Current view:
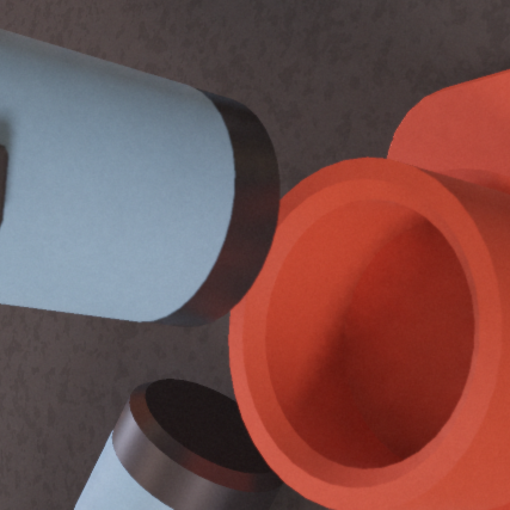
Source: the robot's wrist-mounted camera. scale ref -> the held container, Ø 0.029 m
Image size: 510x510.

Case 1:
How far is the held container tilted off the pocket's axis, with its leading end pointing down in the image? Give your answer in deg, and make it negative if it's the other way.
0

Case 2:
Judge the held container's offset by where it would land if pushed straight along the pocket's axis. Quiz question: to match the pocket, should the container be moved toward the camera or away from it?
Toward it

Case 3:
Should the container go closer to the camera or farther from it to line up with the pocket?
Closer

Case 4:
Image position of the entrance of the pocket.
(348, 328)

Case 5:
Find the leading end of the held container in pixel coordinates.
(208, 212)

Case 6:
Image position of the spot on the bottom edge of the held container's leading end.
(191, 311)

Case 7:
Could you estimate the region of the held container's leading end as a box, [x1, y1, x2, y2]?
[147, 116, 279, 312]

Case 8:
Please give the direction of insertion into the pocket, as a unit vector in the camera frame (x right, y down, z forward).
[0.80, 0.19, 0.57]

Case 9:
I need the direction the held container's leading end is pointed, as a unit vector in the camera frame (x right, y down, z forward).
[0.80, 0.19, 0.57]

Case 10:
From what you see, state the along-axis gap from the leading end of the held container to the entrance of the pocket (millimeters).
6.6 mm
